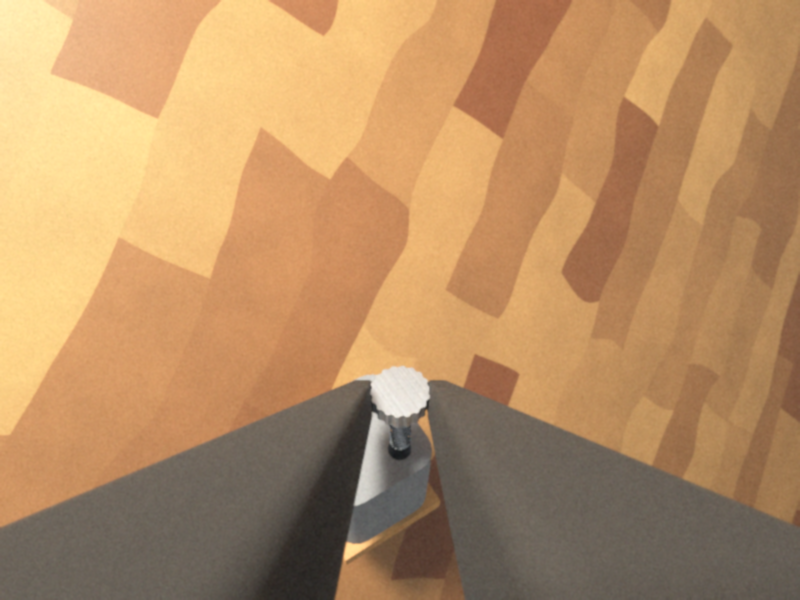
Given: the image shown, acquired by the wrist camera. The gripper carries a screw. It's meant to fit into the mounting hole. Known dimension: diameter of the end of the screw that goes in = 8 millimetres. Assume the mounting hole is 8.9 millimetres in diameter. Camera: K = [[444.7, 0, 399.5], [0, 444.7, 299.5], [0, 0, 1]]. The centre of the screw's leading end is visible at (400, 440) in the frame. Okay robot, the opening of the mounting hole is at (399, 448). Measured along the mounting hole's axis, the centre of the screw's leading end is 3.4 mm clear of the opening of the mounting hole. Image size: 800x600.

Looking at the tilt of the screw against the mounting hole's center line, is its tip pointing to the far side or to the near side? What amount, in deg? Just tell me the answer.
1° to the far side

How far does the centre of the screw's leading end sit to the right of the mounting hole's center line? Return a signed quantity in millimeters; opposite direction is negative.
0.1

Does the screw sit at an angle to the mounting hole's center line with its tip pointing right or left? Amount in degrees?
1° right

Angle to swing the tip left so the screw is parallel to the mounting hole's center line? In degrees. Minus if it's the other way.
1

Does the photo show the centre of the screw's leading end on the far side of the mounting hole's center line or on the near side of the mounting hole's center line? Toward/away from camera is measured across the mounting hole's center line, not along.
far side

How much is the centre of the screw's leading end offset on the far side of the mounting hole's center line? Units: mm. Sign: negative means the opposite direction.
1.7
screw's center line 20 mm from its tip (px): (400, 411)
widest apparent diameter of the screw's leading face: 21 px
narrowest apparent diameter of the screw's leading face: 19 px
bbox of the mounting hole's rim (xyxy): [387, 438, 411, 460]
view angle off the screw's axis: 27°
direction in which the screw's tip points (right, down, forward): [0.00, 0.70, 0.71]
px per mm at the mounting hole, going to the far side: 2.5
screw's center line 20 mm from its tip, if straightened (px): (401, 410)
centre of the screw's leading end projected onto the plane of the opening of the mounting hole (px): (399, 444)
